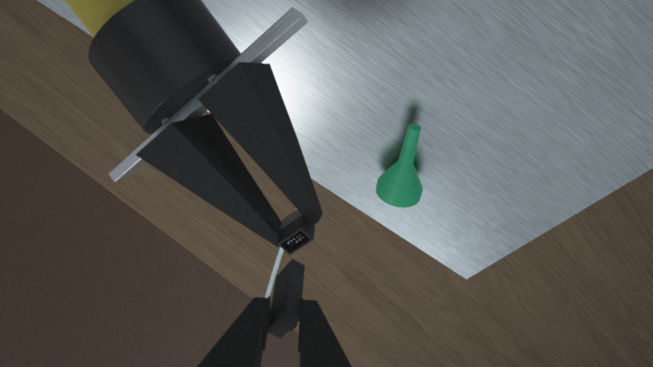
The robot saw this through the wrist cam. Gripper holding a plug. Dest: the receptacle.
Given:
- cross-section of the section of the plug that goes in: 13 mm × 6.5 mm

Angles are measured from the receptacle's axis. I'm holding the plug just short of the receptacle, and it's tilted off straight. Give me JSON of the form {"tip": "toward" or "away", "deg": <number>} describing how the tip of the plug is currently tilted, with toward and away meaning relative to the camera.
{"tip": "toward", "deg": 2.5}
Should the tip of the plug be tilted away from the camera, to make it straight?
Yes
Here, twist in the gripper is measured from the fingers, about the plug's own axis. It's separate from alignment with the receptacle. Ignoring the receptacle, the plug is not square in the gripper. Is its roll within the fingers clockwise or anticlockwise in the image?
Clockwise
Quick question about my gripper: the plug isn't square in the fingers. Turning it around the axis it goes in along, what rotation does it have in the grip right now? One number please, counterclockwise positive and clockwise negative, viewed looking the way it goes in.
-31.8°
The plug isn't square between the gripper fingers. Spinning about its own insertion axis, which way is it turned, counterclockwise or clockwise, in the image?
clockwise
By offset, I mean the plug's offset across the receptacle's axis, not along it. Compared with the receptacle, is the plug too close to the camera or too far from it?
Too close
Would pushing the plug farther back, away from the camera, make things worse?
No
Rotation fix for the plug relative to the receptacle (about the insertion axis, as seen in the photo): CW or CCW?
CW
